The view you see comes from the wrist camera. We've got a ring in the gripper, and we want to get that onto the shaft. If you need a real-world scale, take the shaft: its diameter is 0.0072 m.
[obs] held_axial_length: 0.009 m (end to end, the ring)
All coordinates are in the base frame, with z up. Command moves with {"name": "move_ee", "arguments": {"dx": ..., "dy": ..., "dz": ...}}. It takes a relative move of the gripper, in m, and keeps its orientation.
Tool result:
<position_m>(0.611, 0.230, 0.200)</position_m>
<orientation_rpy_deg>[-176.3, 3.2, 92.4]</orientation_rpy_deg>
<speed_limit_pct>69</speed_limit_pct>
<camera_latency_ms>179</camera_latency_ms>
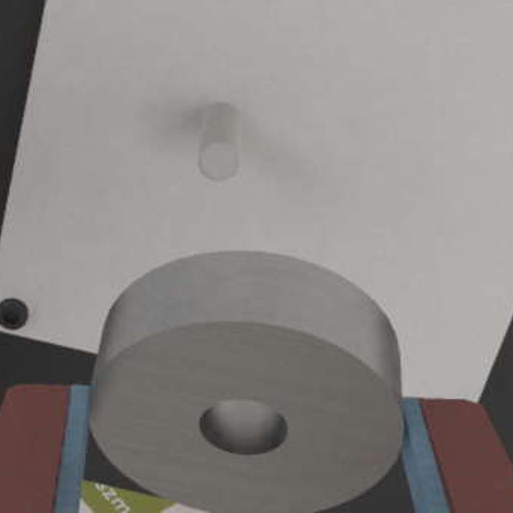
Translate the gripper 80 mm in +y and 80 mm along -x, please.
{"name": "move_ee", "arguments": {"dx": -0.080, "dy": 0.080, "dz": 0.000}}
